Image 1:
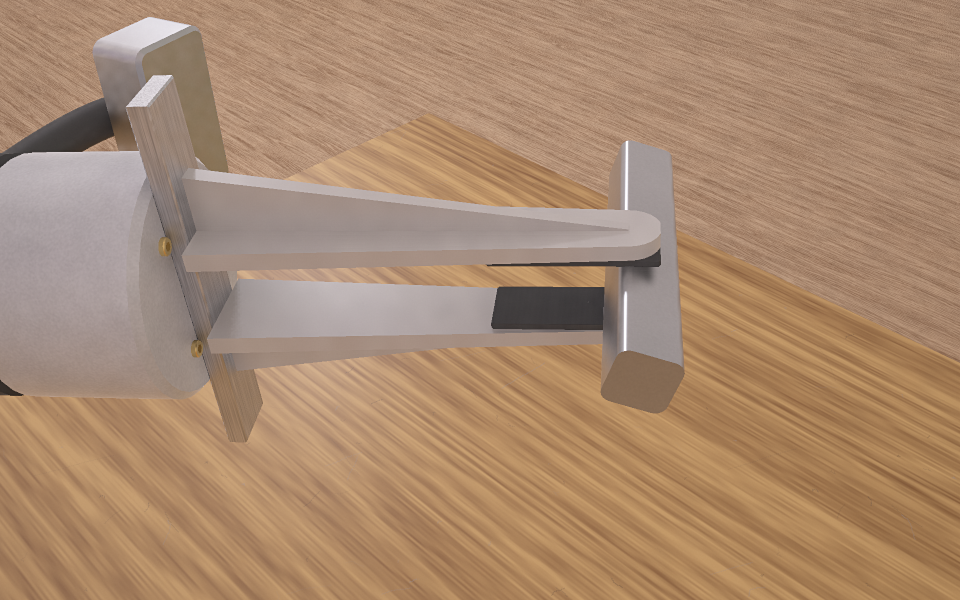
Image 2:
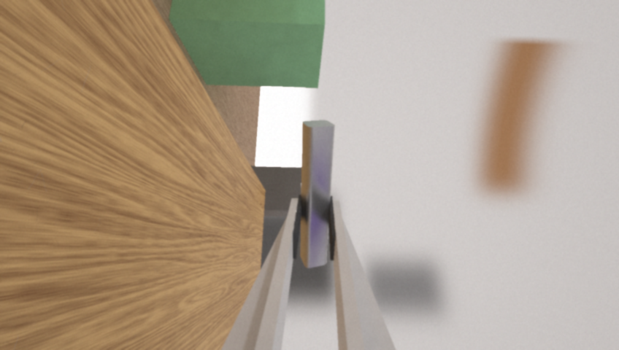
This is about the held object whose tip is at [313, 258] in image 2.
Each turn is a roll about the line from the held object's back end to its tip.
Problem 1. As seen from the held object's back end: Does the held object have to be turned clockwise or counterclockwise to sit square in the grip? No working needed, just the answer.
Clockwise

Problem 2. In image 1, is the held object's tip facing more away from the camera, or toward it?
Toward

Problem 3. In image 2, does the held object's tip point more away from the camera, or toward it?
Away
